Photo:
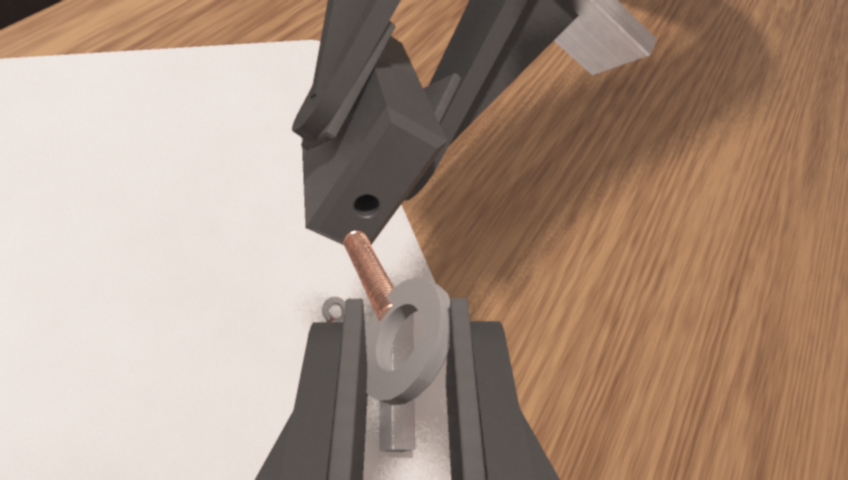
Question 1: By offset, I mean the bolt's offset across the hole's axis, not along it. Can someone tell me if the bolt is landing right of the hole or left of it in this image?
It's landing left of it.

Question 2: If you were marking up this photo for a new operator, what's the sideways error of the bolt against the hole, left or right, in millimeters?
Left, 3.0 mm

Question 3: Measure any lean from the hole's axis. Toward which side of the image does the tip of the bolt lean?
Left

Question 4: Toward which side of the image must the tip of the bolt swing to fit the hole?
Right

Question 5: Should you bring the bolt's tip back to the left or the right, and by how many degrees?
The right, 9°

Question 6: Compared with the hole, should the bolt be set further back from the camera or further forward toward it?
Further back

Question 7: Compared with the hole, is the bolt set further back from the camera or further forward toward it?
Further forward

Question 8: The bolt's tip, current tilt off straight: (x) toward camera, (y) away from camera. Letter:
y
